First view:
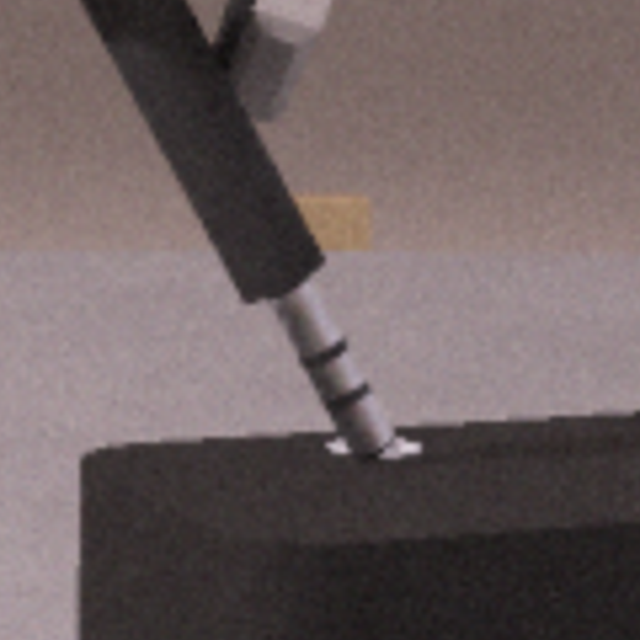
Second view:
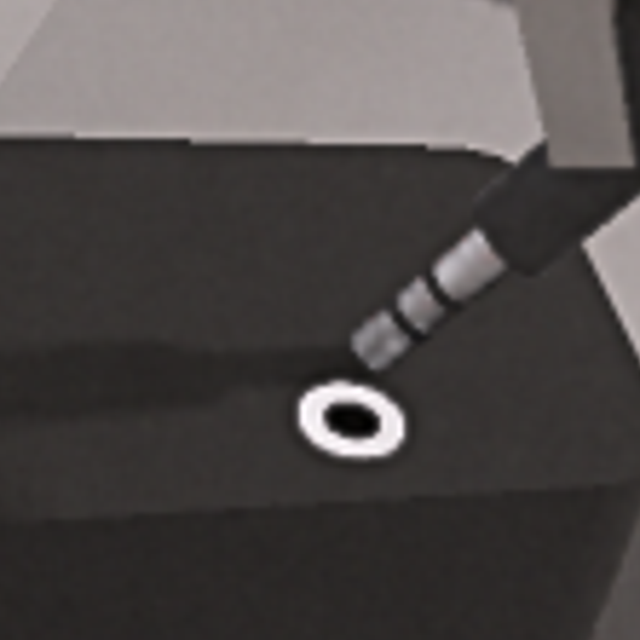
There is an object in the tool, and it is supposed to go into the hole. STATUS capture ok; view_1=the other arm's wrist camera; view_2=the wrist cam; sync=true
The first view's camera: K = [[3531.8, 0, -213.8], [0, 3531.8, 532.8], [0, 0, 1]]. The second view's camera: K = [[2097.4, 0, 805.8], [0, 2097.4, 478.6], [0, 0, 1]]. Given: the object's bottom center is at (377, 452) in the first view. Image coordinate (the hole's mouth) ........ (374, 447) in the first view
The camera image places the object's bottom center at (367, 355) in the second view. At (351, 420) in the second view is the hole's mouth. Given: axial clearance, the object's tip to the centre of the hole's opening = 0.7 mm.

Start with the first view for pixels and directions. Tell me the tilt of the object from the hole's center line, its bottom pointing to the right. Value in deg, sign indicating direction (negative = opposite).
28.9
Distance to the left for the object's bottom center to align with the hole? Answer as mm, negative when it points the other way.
0.2
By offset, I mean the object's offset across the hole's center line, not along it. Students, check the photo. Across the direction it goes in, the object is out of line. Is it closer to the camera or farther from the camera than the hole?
Closer
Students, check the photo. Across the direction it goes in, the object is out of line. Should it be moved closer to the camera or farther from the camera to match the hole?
Farther
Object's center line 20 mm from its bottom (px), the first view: (245, 208)
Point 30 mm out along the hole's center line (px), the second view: (450, 30)
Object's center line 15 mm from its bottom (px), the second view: (521, 226)
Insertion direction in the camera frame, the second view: [-0.32, 0.70, 0.63]
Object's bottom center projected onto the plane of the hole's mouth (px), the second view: (365, 363)
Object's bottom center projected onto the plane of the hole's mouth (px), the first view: (376, 462)
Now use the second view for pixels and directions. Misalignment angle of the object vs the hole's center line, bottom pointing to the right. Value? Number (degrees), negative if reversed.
-29.0
